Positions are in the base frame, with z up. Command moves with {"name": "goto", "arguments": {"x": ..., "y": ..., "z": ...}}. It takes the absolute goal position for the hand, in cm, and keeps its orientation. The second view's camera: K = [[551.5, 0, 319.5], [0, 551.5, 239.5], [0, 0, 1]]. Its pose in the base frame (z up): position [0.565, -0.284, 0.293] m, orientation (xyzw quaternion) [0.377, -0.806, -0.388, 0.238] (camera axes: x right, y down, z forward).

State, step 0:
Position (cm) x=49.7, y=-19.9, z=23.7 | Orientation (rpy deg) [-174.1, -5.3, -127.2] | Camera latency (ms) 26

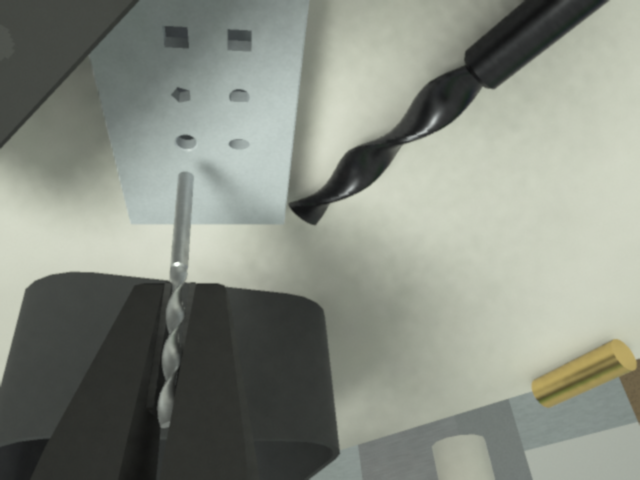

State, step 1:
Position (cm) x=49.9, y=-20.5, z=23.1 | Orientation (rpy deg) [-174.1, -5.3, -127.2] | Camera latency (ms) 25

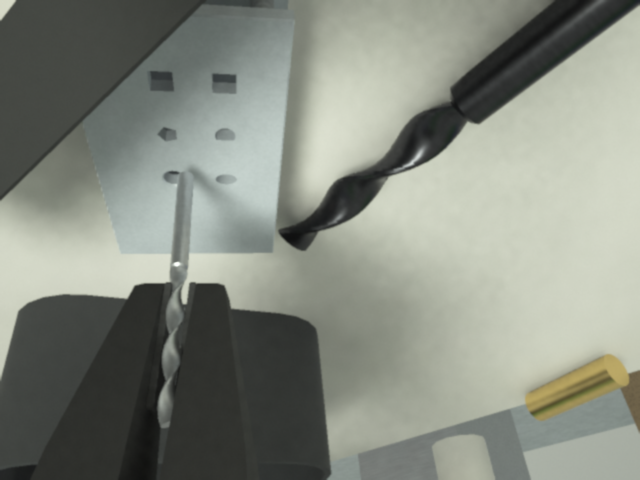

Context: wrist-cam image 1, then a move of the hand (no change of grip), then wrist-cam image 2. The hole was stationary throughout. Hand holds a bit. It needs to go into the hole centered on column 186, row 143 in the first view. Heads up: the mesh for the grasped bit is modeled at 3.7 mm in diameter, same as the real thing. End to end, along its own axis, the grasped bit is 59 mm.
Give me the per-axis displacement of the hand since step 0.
x=0.2, y=-0.6, z=-0.6
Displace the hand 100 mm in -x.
{"name": "goto", "arguments": {"x": 39.9, "y": -20.5, "z": 23.1}}
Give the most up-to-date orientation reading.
[-174.1, -5.3, -127.2]
